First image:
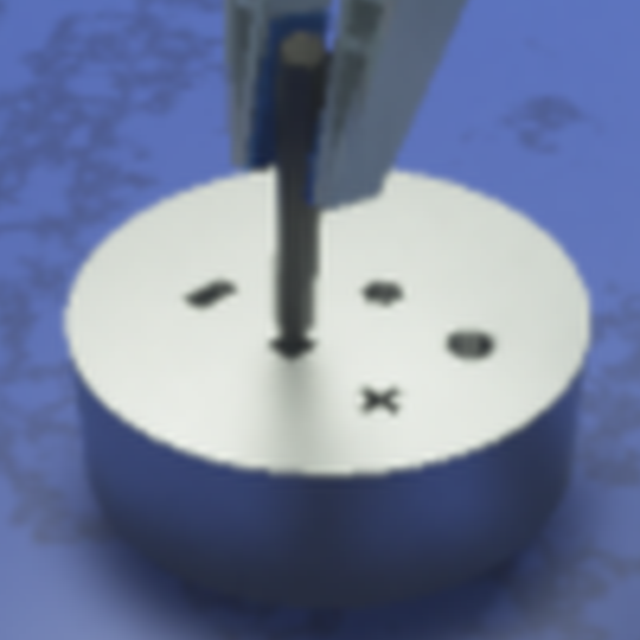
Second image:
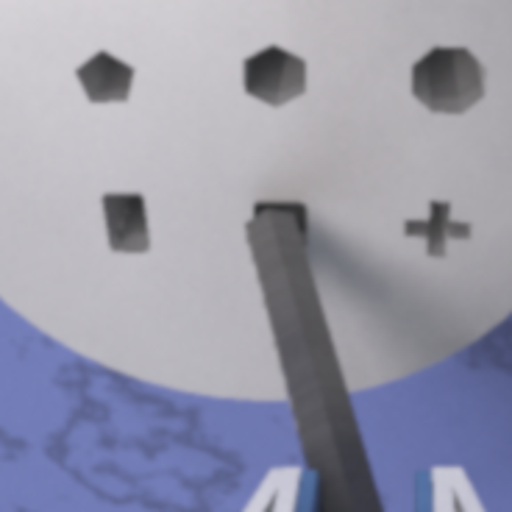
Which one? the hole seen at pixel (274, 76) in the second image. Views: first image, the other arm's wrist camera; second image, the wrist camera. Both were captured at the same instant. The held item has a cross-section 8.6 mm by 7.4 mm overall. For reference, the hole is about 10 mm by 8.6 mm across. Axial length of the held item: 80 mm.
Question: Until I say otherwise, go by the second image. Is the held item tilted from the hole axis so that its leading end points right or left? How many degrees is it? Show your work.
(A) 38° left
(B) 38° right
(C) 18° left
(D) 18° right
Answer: Leading end at (269, 226)
30 mm back along its center line: (315, 389)
If it were straight, that would be at (247, 359)
The difference has a component of 74.1 px right
At about 7.8 px/mm, that's 74.1 / 7.8 = 9.5 mm
Its rear end leans asin(9.5 / 30) = 18° that way, so its leading end points left
So: C
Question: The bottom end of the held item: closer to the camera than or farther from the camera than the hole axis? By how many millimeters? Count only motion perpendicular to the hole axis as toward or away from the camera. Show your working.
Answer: The second image: leading end at (269, 226), hole at (274, 76)
The first image: leading end at (294, 324), hole at (382, 292)
Let g be the gap along the axis, d the offset away from the second image's camera, and s the offset to the right in the second image
s ≈ 3.2 mm
In the second image it looks 22.0 mm out along the axis: 0.43 g + 0.9 d - 0.02 s = 22.0
In the first image it looks -6.4 mm out along the axis: 0.82 g - 0.33 d - 0.47 s = -6.4
Solving: g = 3.3 mm, d = 23.0 mm
So: 23.0 mm farther
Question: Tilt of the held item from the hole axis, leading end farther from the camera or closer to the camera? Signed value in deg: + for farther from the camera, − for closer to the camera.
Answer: -10
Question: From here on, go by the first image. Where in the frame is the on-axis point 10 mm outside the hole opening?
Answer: (383, 252)
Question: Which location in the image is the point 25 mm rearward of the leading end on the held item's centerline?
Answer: (296, 249)
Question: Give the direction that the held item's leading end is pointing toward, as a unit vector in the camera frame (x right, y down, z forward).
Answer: [-0.06, 0.38, 0.92]
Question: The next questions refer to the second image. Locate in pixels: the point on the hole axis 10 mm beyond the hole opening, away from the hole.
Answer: (267, 108)
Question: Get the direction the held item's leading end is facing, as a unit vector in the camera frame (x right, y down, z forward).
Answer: [-0.20, -0.82, 0.53]
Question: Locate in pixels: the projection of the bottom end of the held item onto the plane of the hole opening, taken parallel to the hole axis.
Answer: (271, 214)
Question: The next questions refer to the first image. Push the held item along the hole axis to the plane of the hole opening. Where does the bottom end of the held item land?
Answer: (294, 337)
